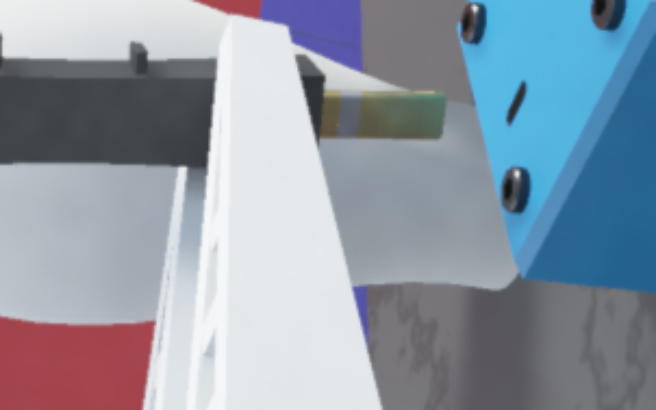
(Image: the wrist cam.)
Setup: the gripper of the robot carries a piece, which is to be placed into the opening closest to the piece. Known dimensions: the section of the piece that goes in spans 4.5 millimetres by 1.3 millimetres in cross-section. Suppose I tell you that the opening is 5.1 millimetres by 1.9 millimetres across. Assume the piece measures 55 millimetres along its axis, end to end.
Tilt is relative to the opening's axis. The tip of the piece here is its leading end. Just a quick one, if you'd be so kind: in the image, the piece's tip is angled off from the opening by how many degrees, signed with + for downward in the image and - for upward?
-6°
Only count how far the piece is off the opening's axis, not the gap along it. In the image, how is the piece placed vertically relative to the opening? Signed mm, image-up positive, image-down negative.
-2 mm
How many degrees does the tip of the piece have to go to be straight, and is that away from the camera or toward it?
2°, toward the camera
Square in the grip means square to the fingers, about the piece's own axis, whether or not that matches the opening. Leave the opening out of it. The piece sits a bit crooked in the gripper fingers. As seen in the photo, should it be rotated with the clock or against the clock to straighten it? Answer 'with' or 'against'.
with
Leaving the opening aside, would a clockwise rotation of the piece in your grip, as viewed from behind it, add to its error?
No
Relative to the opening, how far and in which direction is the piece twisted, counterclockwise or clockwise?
It's twisted 27° counterclockwise.
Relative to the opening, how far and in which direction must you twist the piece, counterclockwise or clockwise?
Twist it 27° clockwise.
